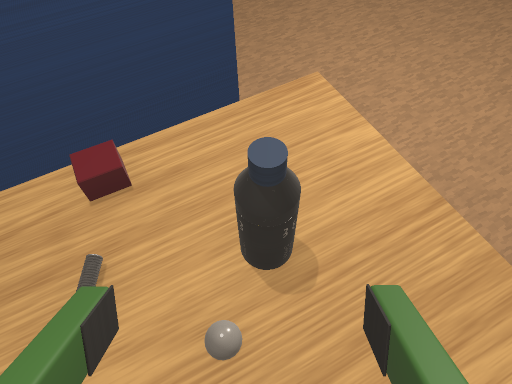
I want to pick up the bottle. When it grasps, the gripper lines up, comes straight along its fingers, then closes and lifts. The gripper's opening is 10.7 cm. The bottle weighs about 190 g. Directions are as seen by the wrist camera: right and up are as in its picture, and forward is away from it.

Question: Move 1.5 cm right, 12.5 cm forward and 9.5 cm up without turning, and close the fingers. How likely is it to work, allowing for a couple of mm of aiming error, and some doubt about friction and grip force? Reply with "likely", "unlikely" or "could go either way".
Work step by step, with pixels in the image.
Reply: Open fingertips: [197, 133] and [335, 132]
Their height above the table: 13.1 cm
Way in: clear.
The fingers overlap it by 3.6 cm from their tips.
Width at the pads: 2.6 cm
Once gripped, the pads press on it about 15° from head-on.
Weight: about 190 g
Center of mass: [266, 214]
The pads can hold that.
Answer: likely

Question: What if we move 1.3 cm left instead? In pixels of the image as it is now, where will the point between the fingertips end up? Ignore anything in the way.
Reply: [209, 306]

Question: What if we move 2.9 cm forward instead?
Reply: [242, 289]

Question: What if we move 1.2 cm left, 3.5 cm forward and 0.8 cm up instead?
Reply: [220, 270]

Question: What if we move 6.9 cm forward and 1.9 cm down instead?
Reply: [244, 303]

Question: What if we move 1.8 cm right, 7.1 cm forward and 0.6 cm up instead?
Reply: [273, 262]

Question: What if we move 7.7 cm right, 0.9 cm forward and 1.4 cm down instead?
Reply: [409, 332]

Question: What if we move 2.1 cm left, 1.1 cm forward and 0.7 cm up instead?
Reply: [195, 283]

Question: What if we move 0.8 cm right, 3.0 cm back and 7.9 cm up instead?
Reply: [257, 108]
